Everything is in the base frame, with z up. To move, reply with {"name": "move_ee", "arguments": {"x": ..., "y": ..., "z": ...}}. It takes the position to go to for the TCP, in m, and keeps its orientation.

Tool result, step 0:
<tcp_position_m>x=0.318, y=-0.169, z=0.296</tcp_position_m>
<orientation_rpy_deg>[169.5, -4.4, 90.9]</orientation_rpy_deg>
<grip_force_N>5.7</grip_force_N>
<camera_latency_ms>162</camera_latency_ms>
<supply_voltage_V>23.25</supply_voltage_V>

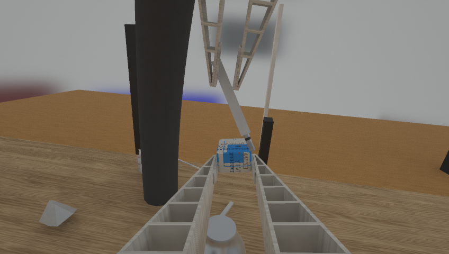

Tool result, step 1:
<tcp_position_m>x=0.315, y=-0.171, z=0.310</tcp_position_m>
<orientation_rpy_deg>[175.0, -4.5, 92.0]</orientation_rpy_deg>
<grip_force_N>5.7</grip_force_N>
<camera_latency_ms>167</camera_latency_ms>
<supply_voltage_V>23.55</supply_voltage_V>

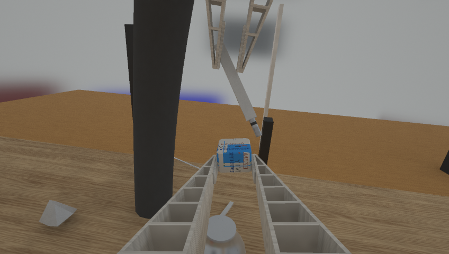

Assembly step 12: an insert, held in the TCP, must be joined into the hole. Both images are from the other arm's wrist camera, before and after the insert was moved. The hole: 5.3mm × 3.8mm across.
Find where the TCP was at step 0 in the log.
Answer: x=0.318, y=-0.169, z=0.296

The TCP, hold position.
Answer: {"name": "move_ee", "arguments": {"x": 0.315, "y": -0.171, "z": 0.310}}
